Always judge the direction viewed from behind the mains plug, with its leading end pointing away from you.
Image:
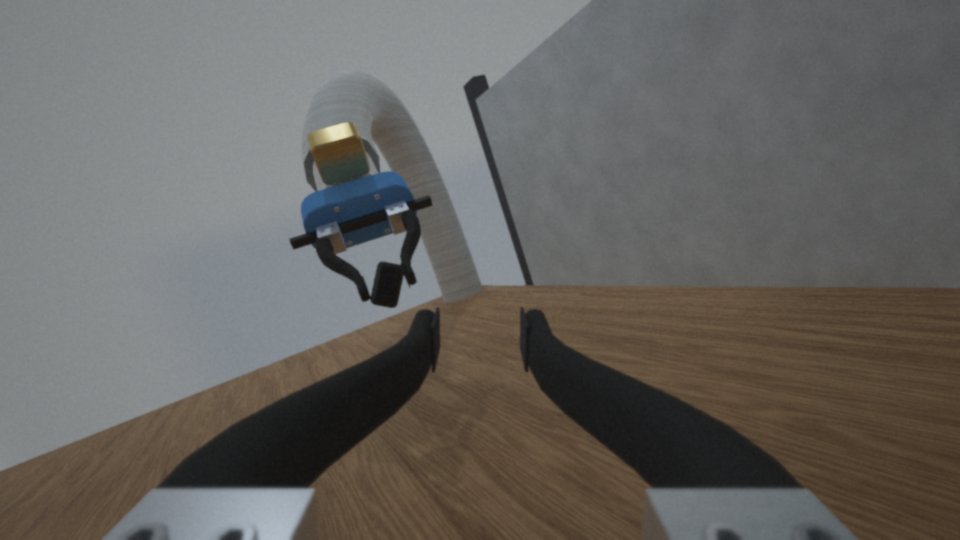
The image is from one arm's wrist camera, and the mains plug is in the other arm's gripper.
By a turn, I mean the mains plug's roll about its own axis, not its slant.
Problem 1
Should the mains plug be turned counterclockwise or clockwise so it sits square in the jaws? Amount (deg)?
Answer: Clockwise, 31 degrees
